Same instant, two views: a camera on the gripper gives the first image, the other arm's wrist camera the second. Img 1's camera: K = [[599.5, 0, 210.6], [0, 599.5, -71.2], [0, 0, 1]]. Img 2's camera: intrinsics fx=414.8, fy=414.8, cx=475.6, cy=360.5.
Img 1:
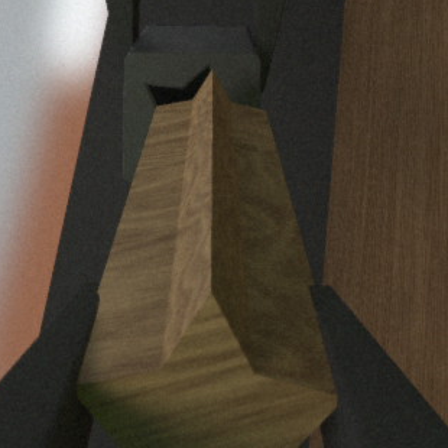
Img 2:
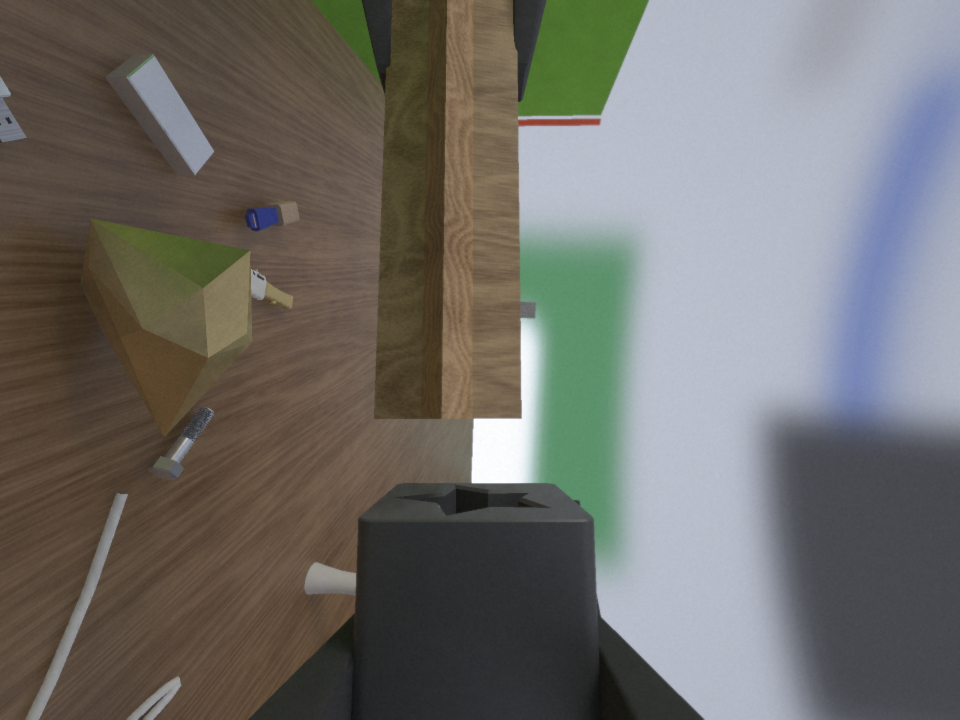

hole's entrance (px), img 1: (191, 118)
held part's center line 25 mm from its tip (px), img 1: (209, 152)

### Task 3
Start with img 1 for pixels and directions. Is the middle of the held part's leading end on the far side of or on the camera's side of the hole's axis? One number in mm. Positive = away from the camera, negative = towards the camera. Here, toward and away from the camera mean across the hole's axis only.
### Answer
-5
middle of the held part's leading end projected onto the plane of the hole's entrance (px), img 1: (210, 107)
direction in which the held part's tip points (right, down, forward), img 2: [0.00, 0.99, -0.13]
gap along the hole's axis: 22 mm
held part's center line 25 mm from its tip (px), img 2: (450, 331)
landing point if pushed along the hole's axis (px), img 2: (449, 500)

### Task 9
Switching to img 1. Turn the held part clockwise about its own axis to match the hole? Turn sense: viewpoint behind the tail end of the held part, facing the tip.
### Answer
yes
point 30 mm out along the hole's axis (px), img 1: (188, 146)
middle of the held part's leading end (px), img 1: (210, 126)
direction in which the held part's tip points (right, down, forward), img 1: [0.00, -0.01, 1.00]
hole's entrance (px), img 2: (476, 497)
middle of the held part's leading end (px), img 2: (449, 418)
